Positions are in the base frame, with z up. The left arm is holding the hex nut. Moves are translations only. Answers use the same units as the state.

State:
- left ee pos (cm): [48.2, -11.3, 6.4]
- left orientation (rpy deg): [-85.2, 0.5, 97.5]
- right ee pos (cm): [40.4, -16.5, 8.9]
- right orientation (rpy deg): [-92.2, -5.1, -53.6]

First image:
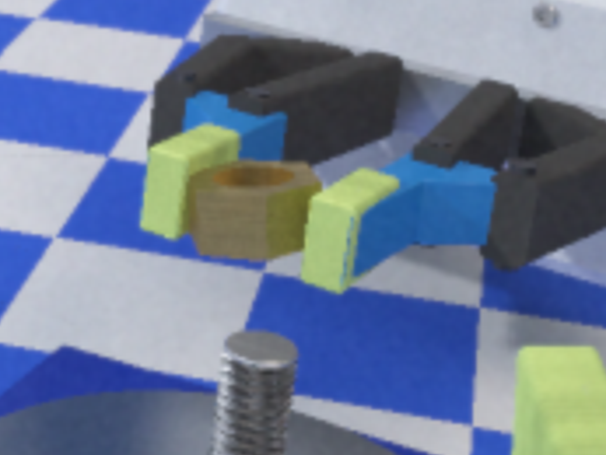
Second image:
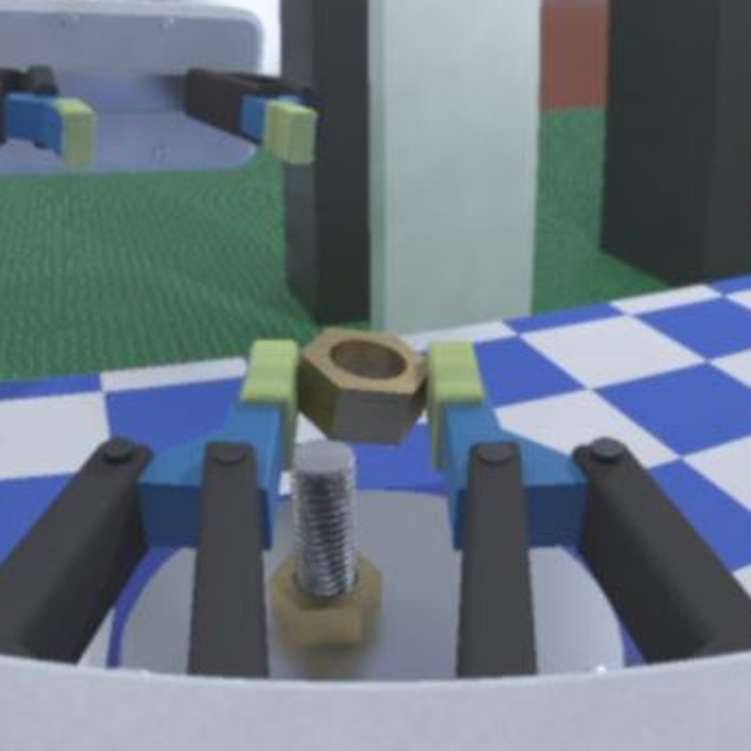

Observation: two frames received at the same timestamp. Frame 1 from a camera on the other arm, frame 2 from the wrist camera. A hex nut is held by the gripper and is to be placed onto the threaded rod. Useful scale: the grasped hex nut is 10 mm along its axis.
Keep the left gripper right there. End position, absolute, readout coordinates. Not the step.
[48.2, -11.3, 6.4]
